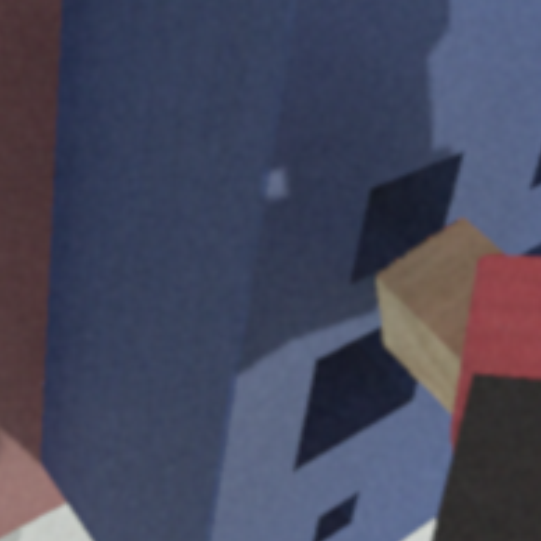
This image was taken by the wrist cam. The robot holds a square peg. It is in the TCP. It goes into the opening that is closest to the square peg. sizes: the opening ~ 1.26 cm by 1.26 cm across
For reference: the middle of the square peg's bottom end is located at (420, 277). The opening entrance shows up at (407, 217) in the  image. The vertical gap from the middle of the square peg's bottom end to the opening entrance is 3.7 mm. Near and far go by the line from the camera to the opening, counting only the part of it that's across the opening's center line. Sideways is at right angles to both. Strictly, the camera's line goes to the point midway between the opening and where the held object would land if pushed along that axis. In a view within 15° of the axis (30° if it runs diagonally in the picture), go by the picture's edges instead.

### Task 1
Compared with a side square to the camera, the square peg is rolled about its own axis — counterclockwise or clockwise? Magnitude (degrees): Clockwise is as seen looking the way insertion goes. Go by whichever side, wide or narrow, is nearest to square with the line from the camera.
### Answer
24° clockwise
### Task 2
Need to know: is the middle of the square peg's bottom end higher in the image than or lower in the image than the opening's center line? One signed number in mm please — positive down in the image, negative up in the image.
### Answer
+3.6
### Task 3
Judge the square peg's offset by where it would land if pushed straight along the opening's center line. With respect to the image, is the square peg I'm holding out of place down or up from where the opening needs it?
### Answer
down
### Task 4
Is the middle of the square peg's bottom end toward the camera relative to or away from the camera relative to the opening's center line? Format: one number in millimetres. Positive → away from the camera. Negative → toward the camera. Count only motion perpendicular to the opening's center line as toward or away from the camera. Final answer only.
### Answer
+3.8
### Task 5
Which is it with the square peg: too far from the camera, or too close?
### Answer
Too far from the camera, 3.8 mm.
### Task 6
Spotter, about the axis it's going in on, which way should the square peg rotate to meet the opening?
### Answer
Clockwise
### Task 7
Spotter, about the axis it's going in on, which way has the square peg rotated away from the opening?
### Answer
Counterclockwise
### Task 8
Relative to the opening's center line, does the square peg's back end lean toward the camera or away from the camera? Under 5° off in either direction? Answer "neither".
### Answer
neither
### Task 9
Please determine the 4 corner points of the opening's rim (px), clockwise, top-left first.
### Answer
(370, 188), (465, 150), (441, 242), (349, 285)
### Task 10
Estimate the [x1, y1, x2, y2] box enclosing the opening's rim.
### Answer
[349, 150, 465, 285]
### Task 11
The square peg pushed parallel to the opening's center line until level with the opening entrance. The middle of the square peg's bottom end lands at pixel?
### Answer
(397, 255)
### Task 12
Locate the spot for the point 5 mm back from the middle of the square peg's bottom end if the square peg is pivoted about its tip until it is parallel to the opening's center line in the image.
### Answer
(452, 307)
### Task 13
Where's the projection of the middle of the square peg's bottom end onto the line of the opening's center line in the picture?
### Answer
(431, 238)
